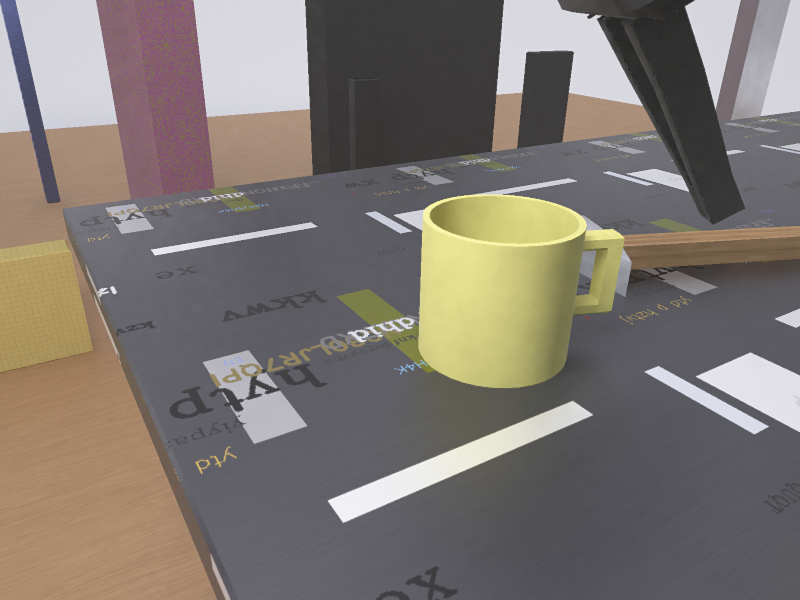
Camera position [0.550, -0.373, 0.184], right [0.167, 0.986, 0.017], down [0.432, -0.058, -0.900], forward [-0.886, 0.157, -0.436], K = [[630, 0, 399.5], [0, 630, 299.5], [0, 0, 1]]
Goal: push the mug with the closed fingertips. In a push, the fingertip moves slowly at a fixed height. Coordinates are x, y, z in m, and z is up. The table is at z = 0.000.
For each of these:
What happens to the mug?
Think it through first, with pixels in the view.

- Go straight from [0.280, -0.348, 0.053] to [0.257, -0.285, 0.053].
Center of mass: [505, 295]
Path: [352, 300] to [468, 274]
Looking along the push, its line passes 0.004 m right of the center of mass.
That leaves almost no lever to turn it.
Answer: It slides along with almost no turn.
